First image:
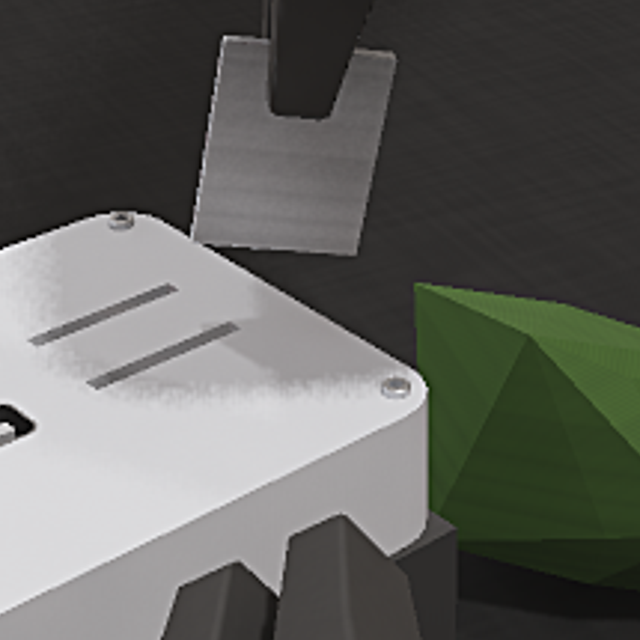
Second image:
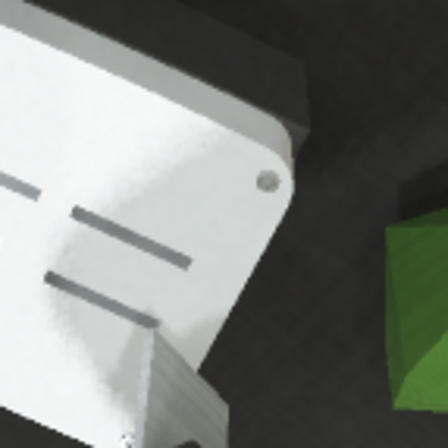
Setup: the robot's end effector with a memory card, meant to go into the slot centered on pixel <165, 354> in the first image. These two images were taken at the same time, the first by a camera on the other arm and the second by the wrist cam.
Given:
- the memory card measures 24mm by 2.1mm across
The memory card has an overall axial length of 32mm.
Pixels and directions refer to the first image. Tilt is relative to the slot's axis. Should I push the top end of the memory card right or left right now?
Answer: Left

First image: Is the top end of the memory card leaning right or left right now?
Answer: Right

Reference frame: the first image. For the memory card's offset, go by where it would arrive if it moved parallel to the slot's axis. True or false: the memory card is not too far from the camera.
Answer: False

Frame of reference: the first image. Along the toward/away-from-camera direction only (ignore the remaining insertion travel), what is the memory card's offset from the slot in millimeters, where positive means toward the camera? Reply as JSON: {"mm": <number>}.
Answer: {"mm": -11.6}

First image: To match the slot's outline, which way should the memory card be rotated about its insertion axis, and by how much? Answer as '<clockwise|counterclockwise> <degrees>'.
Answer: counterclockwise 31

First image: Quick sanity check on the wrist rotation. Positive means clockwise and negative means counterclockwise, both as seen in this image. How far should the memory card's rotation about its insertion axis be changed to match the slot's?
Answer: -31°

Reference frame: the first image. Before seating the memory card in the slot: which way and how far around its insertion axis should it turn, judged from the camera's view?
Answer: counterclockwise 31°

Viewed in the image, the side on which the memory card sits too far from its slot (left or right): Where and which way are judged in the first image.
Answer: Right

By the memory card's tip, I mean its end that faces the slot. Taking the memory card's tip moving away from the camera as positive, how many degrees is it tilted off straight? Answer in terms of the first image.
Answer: 2°

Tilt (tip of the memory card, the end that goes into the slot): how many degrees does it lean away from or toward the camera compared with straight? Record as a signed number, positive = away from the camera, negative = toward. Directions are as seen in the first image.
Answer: 2°
